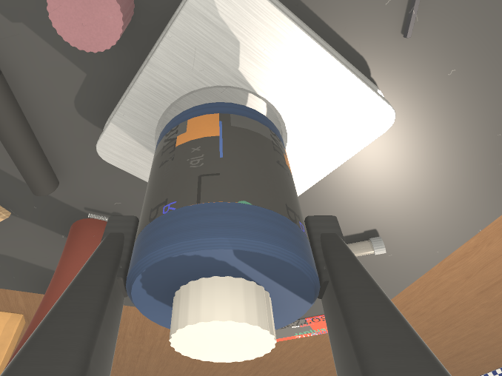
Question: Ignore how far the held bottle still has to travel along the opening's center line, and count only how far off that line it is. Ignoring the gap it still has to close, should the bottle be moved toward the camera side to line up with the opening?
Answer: No
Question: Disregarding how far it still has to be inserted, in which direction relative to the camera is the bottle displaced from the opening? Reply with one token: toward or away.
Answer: toward
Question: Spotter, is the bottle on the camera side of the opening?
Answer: Yes
